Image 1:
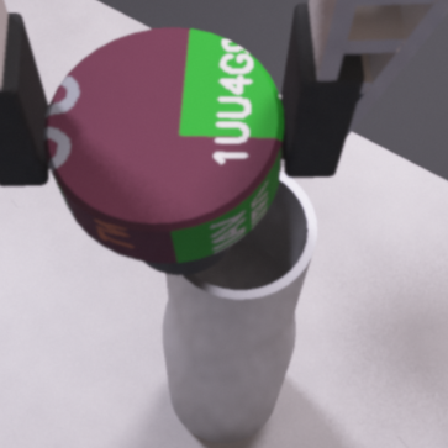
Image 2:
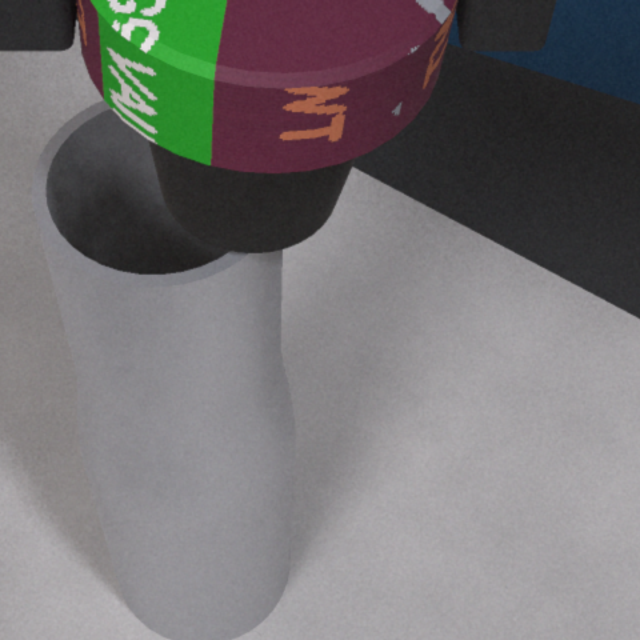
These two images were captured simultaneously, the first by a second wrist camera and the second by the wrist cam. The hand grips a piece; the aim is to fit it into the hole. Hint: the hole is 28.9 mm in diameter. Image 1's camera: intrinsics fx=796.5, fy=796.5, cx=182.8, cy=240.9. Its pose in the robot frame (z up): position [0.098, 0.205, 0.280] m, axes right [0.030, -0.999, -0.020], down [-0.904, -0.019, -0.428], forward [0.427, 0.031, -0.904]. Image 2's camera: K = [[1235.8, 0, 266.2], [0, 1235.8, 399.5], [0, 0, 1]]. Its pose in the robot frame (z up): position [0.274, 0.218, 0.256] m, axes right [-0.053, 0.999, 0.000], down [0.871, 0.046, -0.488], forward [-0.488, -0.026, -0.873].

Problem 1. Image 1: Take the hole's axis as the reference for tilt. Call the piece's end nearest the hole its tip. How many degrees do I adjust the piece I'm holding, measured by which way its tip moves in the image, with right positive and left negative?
-4°
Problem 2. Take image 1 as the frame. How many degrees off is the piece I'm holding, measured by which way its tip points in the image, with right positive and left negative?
4°
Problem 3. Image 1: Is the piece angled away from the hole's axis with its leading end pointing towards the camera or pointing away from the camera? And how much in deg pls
0 deg
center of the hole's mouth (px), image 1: [238, 226]
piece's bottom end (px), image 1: [182, 224]
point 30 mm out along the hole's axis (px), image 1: [246, 150]
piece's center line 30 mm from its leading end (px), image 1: [167, 148]
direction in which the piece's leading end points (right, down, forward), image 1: [0.08, 0.42, 0.90]
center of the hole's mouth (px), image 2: [158, 182]
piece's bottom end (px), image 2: [249, 180]
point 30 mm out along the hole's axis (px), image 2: [136, 4]
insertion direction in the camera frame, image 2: [0.00, 0.49, 0.87]
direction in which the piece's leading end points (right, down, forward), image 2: [-0.06, 0.49, 0.87]
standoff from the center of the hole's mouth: 0.9 mm
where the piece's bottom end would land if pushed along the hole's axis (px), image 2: [250, 185]
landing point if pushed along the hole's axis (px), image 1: [182, 226]
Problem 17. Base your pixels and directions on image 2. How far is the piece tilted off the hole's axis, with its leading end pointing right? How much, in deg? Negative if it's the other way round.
-4
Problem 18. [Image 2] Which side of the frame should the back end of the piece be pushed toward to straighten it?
Left
